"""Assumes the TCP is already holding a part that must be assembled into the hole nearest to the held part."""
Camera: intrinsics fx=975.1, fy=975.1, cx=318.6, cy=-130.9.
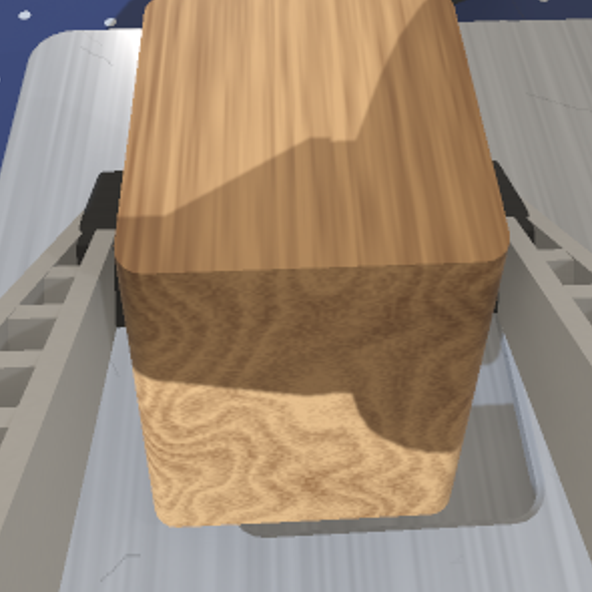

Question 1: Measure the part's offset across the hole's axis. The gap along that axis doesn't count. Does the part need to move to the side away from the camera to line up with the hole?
Yes
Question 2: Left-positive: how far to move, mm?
-11.2 mm
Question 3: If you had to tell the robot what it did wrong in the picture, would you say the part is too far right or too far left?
I'd say it's too far left.
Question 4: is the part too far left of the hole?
yes
